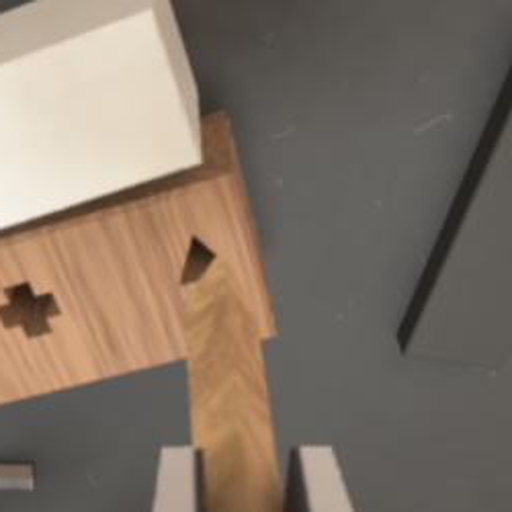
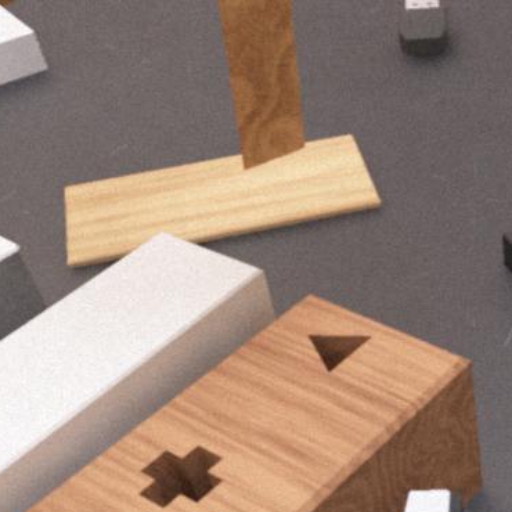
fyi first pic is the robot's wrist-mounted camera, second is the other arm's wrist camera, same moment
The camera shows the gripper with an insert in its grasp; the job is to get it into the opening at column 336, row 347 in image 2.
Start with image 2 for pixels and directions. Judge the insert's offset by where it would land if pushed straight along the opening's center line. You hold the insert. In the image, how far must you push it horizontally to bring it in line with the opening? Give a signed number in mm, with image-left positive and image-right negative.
-5.0 mm

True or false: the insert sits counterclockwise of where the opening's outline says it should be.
False.

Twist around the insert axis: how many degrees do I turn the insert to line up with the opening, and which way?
17°, counterclockwise

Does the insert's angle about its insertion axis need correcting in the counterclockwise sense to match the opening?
Yes.

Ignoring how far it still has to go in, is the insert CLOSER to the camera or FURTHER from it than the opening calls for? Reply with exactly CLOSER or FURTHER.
FURTHER

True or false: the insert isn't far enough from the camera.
False

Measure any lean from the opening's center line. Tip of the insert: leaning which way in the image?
Left

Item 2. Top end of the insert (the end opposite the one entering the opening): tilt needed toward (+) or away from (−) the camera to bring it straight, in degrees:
-7°

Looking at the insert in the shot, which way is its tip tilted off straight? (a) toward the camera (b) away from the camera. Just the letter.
b

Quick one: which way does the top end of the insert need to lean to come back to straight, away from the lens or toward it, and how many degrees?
Away from the lens, 7°
